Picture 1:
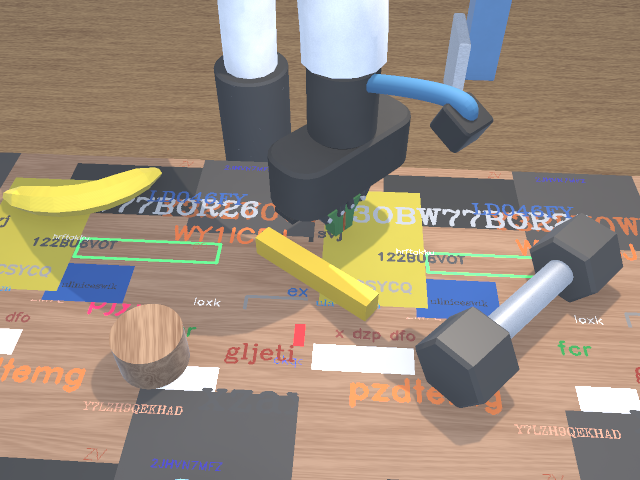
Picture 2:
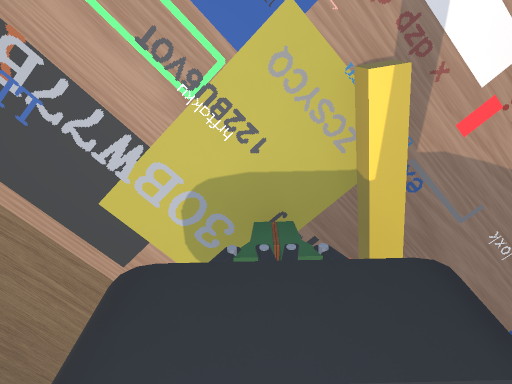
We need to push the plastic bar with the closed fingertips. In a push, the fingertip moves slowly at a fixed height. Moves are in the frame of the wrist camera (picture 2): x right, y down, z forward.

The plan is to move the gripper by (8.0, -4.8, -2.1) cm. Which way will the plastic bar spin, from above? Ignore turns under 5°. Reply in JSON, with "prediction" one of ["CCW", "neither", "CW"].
{"prediction": "CW"}
